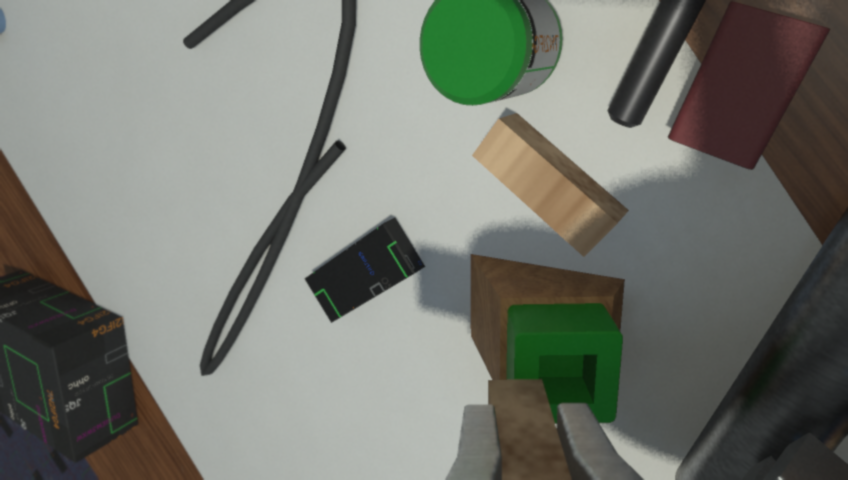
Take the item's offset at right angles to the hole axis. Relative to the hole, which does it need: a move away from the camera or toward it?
toward
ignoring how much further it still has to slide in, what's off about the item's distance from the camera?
it's too far
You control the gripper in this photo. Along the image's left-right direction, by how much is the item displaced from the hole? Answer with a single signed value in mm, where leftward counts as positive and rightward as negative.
+14.0 mm
